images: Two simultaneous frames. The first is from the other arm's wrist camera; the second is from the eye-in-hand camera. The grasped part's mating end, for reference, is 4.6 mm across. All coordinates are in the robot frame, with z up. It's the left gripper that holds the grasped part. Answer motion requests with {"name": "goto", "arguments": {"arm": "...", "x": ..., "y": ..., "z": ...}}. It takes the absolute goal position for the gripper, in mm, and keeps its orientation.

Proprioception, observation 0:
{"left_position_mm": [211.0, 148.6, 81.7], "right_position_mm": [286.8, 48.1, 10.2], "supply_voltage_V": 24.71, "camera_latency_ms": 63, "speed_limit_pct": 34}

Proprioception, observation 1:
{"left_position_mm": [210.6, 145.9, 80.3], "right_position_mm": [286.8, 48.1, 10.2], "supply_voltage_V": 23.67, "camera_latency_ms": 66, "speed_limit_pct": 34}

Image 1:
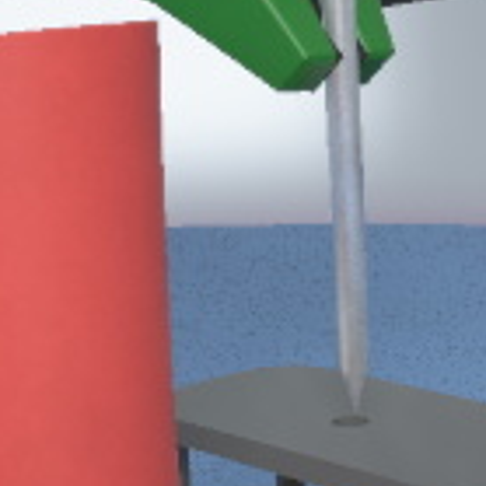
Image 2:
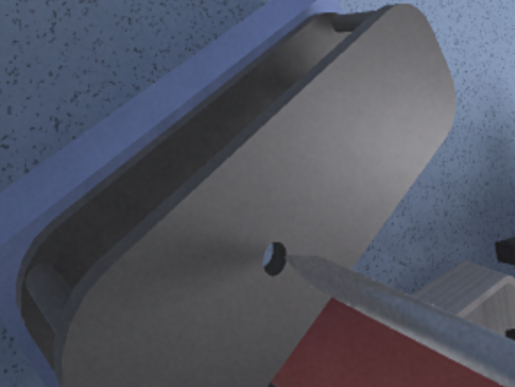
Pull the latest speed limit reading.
34%
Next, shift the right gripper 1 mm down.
{"name": "goto", "arguments": {"arm": "right", "x": 286.8, "y": 48.1, "z": 9.2}}
